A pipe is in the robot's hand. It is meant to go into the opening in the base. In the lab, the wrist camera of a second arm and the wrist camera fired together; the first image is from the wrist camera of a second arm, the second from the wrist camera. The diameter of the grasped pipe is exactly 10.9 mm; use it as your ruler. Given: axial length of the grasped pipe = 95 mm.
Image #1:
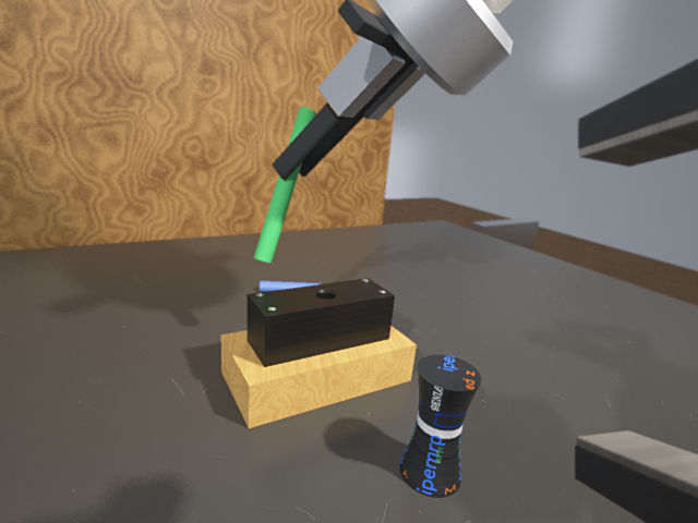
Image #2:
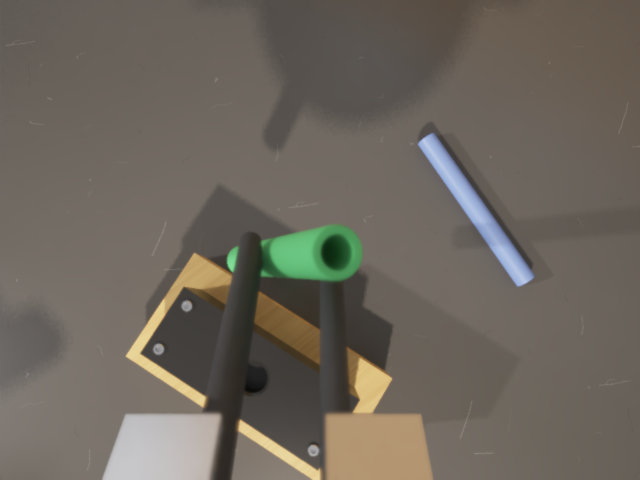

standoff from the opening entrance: 11.9 mm

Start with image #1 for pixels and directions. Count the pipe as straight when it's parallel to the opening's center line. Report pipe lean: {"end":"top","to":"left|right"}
{"end":"top","to":"right"}

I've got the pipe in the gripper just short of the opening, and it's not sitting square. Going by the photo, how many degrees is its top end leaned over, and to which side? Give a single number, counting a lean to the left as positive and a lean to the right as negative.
-14°
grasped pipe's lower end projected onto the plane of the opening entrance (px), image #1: (262, 277)
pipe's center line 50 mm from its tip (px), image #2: (277, 257)
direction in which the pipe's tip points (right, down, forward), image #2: [-0.34, 0.05, 0.94]
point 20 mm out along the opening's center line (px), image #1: (327, 262)
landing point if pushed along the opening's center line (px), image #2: (246, 263)
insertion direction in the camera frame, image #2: [0.00, 0.13, 0.99]

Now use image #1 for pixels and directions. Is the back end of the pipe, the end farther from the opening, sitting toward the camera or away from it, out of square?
Away from it

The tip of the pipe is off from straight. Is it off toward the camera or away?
toward

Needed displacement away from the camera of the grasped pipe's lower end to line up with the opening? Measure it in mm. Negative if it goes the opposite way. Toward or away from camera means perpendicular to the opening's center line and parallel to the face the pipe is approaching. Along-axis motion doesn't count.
-22.3

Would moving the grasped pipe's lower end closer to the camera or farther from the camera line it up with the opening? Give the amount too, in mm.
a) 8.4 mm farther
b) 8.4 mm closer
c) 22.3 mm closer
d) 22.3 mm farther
c
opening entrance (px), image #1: (325, 294)
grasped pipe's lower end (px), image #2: (242, 260)
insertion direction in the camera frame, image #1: [-0.08, 0.94, 0.32]
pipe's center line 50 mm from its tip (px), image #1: (286, 181)
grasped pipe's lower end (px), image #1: (262, 259)
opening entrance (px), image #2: (252, 378)
